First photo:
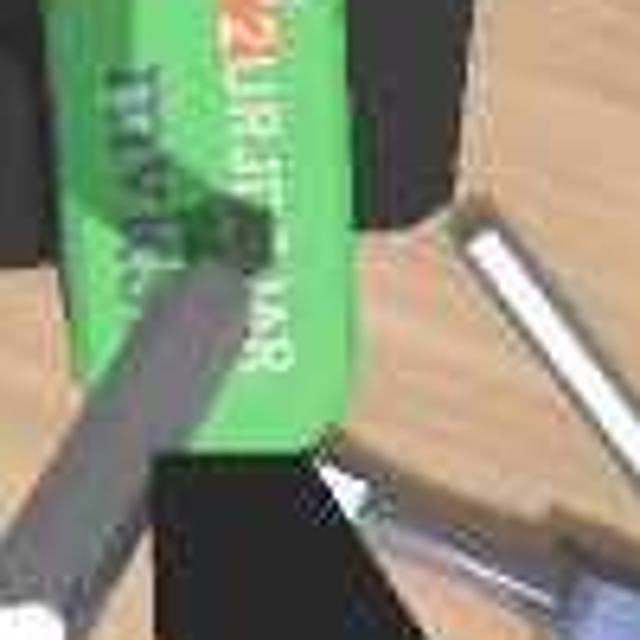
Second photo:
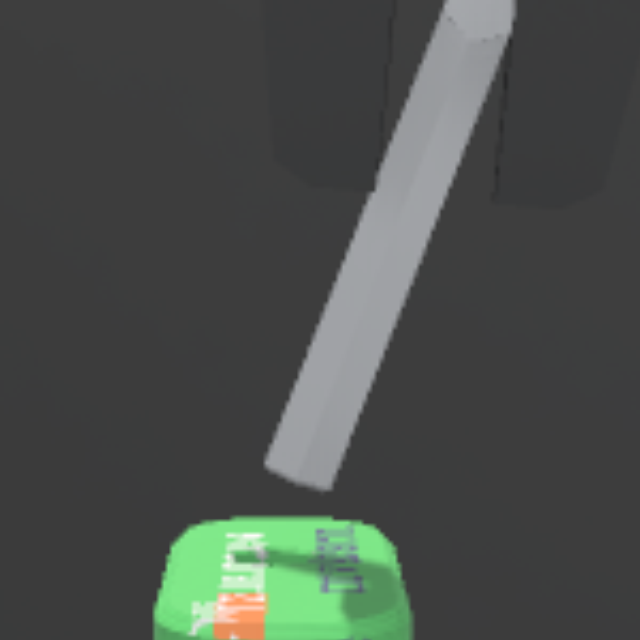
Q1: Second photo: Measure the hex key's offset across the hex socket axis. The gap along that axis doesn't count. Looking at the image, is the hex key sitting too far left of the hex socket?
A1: No
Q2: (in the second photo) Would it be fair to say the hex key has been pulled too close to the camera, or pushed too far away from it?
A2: pushed
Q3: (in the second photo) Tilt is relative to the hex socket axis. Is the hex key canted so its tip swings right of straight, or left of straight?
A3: Left
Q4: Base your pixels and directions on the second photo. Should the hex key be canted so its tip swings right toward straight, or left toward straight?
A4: Right
